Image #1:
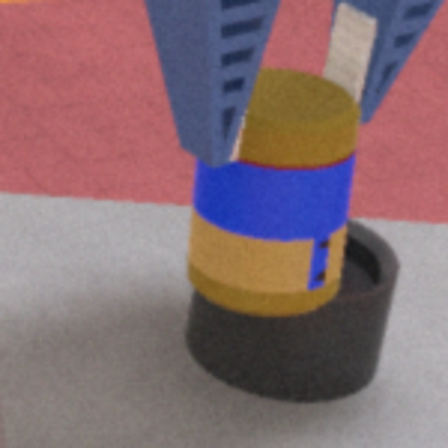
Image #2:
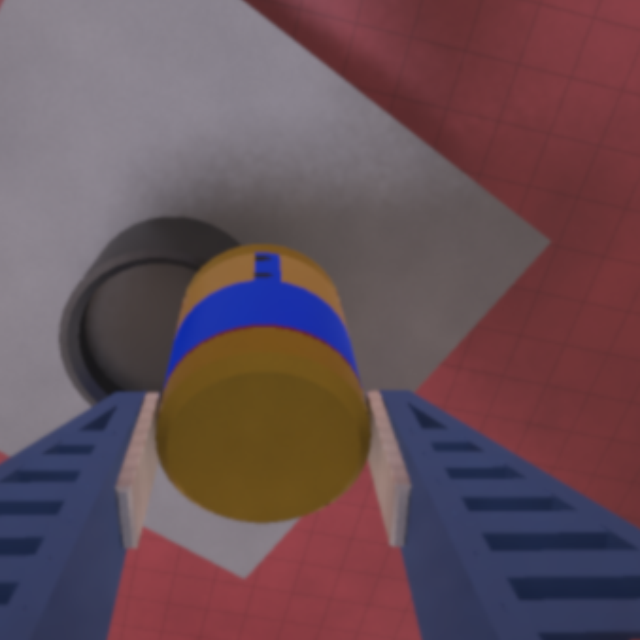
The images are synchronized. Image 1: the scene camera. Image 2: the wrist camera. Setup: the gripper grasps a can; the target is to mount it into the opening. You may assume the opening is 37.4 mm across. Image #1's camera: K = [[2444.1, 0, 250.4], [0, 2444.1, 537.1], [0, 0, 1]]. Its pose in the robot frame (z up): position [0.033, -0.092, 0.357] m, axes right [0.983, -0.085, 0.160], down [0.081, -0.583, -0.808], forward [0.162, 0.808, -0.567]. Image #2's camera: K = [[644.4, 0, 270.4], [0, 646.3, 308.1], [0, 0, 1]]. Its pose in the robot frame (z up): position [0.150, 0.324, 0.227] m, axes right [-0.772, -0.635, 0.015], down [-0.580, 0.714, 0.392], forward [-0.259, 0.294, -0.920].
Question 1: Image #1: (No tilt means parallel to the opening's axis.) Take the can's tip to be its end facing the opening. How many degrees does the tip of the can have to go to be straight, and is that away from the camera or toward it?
2.8°, away from the camera
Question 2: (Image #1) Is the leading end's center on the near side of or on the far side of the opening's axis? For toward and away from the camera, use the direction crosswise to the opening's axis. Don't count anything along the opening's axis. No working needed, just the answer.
near side
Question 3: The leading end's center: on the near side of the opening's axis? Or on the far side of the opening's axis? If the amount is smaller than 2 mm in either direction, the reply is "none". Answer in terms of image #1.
near side
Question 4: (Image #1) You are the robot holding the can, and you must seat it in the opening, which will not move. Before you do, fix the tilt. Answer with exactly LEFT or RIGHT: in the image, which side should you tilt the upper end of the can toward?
RIGHT
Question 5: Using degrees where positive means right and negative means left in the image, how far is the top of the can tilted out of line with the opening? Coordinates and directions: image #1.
-3.9°
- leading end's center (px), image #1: (261, 285)
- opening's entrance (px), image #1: (301, 250)
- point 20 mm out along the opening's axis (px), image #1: (316, 170)
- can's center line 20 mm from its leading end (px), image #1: (270, 200)
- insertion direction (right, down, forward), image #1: [-0.16, 0.81, 0.57]
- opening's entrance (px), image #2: (163, 348)
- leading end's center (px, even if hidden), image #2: (261, 313)
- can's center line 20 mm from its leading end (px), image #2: (262, 365)
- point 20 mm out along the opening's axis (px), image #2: (148, 396)
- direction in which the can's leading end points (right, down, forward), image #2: [-0.02, -0.47, 0.88]
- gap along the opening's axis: 1.4 mm
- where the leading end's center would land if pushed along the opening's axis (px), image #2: (261, 311)
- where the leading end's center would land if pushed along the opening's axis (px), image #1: (260, 291)
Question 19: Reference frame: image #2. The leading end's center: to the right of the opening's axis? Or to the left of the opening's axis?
right
